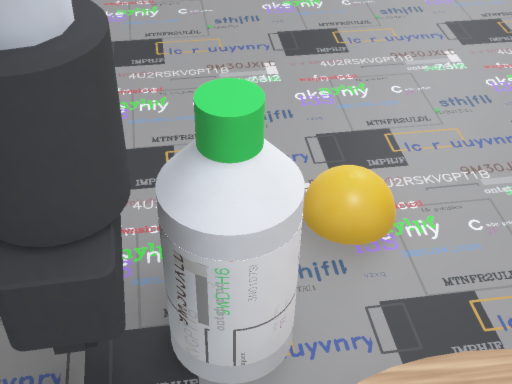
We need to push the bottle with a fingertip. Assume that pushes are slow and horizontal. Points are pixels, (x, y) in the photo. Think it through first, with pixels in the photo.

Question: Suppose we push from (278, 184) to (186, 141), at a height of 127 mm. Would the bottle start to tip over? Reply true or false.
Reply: Center of mass: (231, 252)
The push is 127 mm up, and the edge of the base is 32 mm past the center of mass.
Tipping takes table friction over about 0.3, and most tables have more.
Answer: true
